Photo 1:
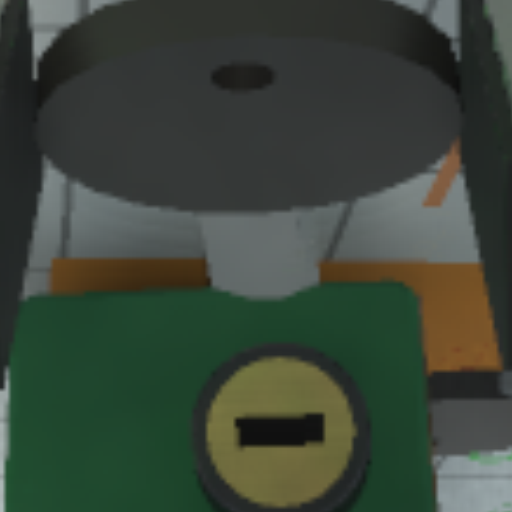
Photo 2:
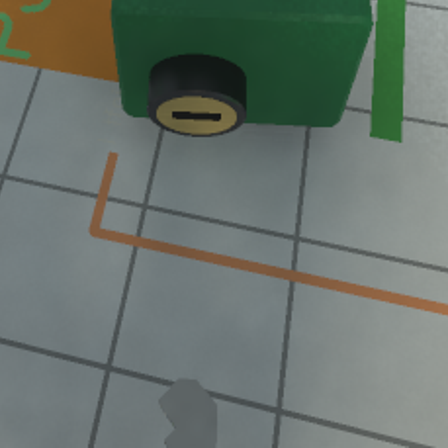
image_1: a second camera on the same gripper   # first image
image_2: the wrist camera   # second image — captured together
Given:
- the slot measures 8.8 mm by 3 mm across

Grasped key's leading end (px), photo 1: [267, 281]
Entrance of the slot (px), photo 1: [280, 430]
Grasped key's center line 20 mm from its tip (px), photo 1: [257, 184]
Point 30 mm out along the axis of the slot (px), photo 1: [272, 334]
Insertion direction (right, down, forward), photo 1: [0.04, 0.55, 0.84]
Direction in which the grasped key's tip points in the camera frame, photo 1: [0.05, 0.55, 0.83]
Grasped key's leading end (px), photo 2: [187, 380]
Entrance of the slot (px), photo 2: [196, 115]
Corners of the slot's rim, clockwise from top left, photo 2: [172, 110], [221, 113], [220, 120], [172, 118]
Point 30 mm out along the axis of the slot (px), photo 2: [190, 288]
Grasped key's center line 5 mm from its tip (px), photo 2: [186, 419]
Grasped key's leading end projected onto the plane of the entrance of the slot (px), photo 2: [196, 116]
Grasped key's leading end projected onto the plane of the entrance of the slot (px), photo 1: [279, 430]
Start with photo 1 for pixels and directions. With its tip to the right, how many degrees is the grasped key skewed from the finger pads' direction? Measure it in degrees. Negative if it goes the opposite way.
0
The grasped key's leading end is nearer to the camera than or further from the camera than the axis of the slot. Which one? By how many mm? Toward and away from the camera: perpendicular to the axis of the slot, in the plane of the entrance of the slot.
0 mm
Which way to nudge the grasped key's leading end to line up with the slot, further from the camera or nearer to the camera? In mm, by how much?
0 mm
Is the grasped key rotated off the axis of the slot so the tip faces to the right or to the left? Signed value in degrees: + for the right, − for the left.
0
